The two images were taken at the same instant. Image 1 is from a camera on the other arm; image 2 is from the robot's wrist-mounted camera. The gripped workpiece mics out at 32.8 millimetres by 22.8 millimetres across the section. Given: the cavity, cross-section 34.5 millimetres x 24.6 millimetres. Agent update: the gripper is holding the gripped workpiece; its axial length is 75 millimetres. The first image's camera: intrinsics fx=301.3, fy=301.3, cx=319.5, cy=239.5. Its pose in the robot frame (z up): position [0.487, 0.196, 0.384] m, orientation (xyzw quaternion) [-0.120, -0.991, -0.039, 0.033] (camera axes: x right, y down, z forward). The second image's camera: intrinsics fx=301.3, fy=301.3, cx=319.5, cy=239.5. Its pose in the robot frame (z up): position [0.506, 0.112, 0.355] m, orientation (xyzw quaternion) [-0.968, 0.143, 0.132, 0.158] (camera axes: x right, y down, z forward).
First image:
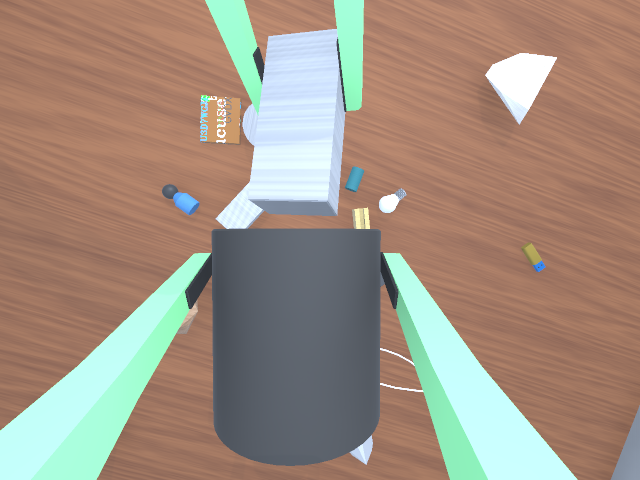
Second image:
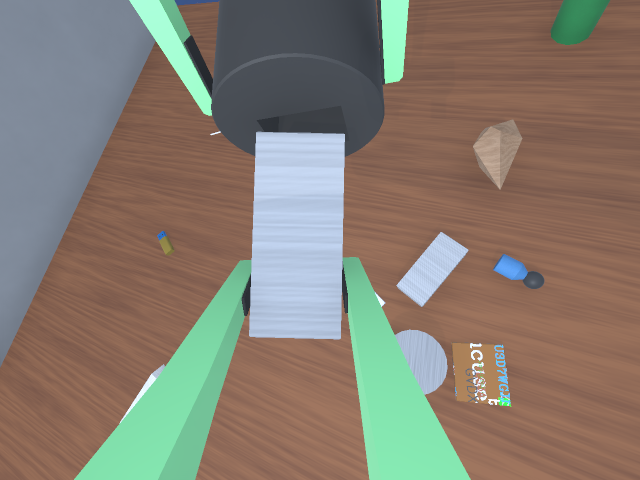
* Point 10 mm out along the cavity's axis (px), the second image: (306, 152)
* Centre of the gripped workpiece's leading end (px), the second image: (302, 143)
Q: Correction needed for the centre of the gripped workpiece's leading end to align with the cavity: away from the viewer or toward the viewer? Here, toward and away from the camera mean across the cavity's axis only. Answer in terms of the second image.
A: Away
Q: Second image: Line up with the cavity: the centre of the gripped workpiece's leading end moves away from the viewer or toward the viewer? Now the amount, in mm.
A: Away, 4.7 mm
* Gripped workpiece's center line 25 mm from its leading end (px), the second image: (300, 204)
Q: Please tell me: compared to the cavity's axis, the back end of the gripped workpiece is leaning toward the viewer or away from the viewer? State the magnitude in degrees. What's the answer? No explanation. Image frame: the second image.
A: Away, 11°
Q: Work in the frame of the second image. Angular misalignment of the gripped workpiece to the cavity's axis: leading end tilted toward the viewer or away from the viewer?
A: Toward
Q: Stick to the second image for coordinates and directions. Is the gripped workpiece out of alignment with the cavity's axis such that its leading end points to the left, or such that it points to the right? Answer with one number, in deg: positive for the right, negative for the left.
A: +2
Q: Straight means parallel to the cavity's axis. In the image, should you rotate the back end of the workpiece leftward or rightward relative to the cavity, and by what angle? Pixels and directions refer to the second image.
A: Rightward, 2°
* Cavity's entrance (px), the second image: (305, 131)
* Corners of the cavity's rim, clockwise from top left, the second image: (256, 120), (341, 105), (349, 140), (278, 151)
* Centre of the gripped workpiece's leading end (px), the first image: (294, 208)
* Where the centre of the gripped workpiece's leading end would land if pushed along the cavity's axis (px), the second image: (302, 124)
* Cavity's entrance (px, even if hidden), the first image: (295, 229)
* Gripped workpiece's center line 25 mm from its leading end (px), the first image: (300, 153)
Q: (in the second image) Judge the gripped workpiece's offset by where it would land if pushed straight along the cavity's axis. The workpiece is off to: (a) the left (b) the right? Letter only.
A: a
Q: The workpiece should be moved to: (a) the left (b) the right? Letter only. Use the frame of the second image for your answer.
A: b
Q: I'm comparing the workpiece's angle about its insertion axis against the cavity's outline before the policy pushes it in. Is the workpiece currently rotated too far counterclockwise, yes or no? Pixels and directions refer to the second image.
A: No.
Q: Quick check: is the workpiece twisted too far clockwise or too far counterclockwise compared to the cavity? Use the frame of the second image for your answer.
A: clockwise
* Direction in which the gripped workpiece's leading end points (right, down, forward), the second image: [0.02, -1.00, 0.05]
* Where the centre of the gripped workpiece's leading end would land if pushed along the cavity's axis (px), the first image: (294, 229)
